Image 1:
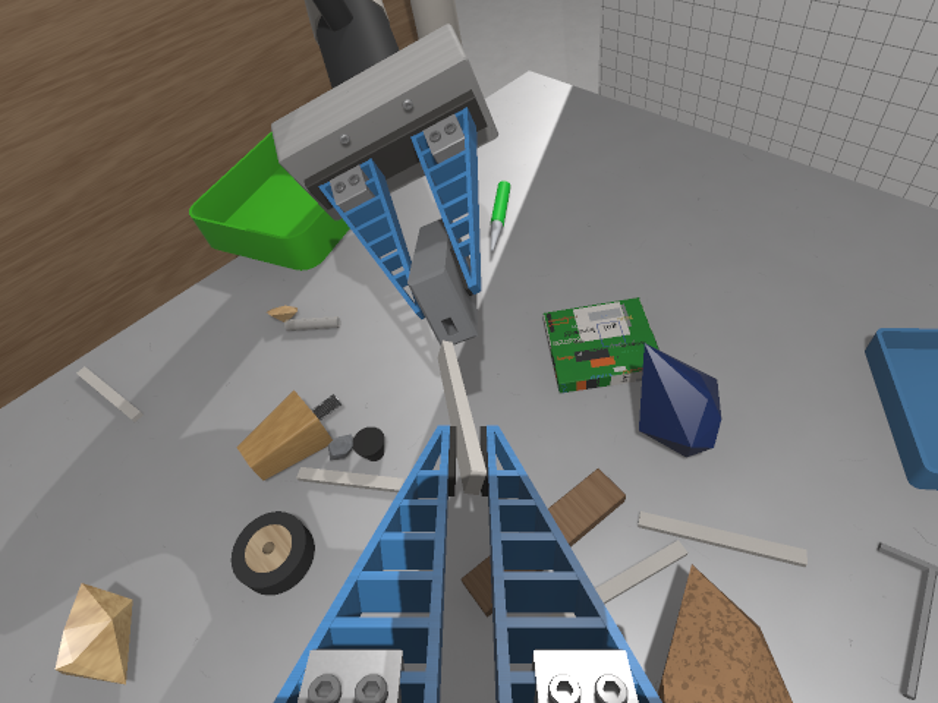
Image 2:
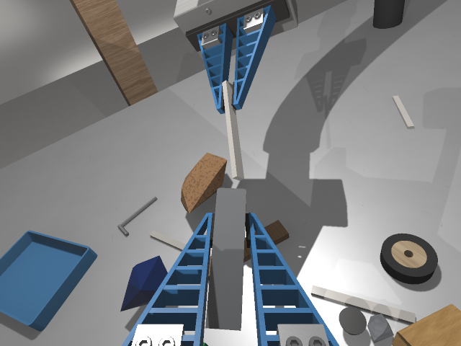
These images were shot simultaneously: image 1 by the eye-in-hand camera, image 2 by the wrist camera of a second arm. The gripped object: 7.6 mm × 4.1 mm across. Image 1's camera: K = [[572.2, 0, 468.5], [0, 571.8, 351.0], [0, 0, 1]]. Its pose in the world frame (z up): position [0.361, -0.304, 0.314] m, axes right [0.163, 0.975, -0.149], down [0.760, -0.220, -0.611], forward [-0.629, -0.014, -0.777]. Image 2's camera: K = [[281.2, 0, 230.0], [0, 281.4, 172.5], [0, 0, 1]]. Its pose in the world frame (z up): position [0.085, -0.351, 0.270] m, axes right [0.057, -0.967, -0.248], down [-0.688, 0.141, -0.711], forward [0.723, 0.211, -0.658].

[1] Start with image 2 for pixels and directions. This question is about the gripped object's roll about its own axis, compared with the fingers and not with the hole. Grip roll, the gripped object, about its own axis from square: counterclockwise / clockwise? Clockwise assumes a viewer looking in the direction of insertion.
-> clockwise

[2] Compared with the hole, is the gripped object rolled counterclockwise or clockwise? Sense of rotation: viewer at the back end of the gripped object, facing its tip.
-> clockwise

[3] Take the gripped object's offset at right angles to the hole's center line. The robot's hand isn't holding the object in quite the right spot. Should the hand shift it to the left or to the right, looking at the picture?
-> It should shift it to the left.

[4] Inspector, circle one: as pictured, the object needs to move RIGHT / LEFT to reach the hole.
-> Left

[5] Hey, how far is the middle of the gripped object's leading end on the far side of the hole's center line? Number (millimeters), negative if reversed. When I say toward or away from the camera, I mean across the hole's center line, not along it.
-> 0.7

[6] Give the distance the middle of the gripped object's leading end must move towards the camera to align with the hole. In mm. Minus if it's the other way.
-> 0.7
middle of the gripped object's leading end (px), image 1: (445, 350)
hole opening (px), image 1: (449, 327)
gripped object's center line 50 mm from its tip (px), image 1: (460, 419)
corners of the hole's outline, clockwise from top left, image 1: (440, 321), (450, 317), (458, 332), (448, 336)
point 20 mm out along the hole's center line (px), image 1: (448, 351)
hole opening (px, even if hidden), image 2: (234, 201)
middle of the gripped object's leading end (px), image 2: (238, 178)
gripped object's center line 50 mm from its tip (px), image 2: (231, 116)
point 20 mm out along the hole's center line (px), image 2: (235, 173)
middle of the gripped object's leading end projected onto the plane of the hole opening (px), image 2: (237, 201)
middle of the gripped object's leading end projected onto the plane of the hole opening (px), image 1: (446, 330)
